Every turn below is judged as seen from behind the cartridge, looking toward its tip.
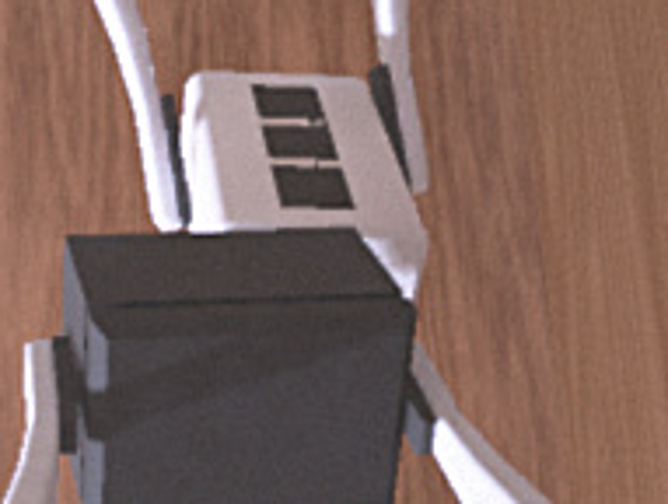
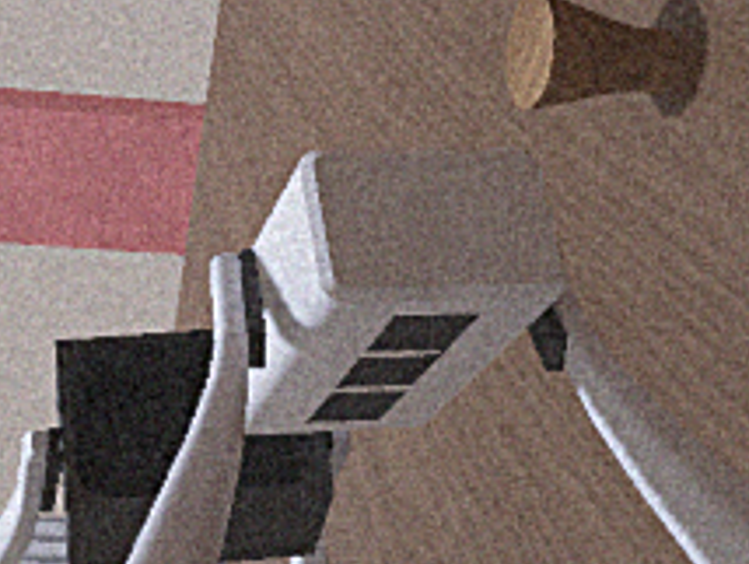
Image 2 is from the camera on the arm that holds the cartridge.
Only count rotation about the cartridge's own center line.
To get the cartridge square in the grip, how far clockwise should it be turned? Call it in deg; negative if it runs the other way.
+6.4
